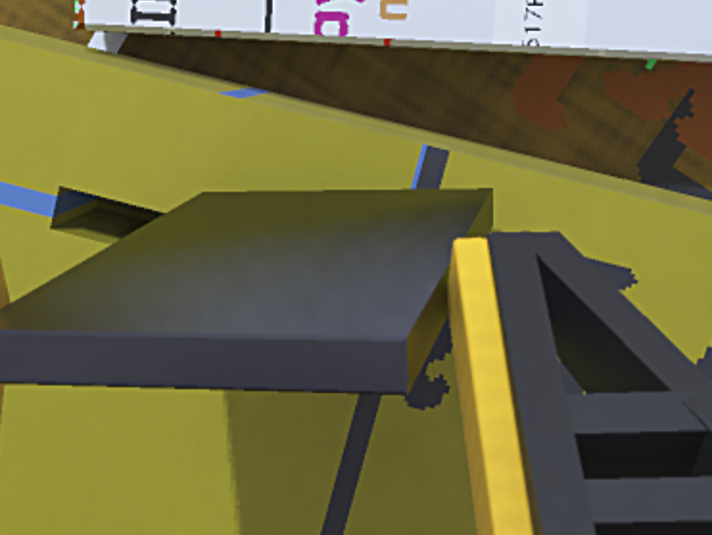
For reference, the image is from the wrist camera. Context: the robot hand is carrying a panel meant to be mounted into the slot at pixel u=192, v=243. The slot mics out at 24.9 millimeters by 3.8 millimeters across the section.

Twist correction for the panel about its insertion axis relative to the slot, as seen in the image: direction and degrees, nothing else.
clockwise 16°
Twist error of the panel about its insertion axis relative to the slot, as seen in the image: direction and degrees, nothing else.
counterclockwise 16°
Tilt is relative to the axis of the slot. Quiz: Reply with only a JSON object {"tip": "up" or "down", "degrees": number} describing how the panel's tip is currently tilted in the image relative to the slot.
{"tip": "up", "degrees": 4}
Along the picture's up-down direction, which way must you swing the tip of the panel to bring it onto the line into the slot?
Downward
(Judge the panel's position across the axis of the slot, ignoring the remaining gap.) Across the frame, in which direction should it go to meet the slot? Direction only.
left
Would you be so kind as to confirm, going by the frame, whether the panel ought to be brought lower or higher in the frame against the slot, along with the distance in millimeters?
Lower, 3.4 mm
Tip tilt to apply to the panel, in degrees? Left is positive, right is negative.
+8°
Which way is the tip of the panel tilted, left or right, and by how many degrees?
Right, 8 degrees
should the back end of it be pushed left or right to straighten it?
right
